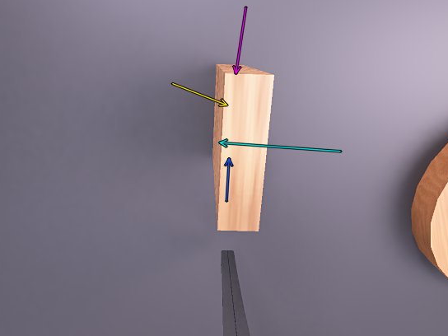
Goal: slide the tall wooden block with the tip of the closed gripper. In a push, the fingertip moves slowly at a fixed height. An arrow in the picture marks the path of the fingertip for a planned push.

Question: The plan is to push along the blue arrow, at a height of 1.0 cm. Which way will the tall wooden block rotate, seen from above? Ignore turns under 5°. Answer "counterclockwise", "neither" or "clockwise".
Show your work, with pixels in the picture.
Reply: The push goes from [226, 201] to [229, 158].
In the picture, it goes mostly up.
The center of mass is at [233, 130]. Projected to the push's height, it's at [228, 117].
The push's line passes through the center of mass.
Pushing up, through the center of mass, slides it with almost no turn.
Answer: neither
